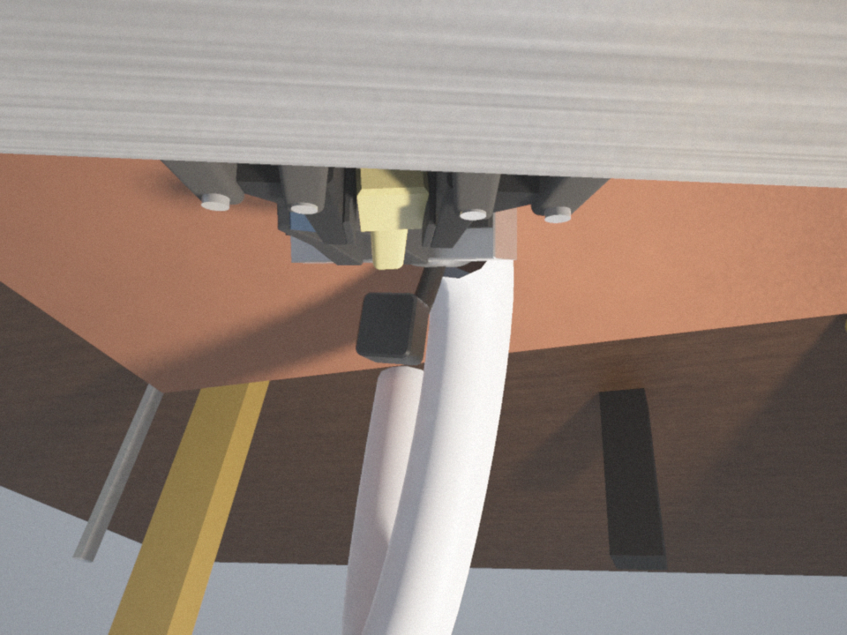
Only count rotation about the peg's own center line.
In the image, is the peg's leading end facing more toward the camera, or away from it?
Away
